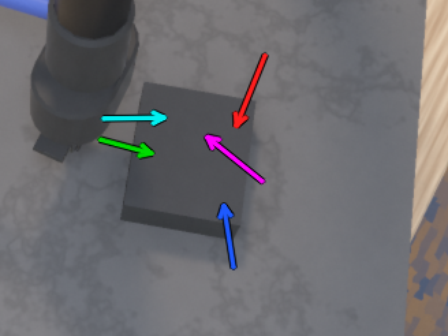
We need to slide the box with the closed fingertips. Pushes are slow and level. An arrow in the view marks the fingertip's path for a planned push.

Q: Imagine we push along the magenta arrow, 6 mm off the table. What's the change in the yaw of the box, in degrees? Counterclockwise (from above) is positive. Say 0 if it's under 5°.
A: 18

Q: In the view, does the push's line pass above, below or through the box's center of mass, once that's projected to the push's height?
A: Above it

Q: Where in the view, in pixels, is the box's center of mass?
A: (188, 160)

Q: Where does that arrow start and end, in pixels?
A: From (262, 181) to (207, 137)
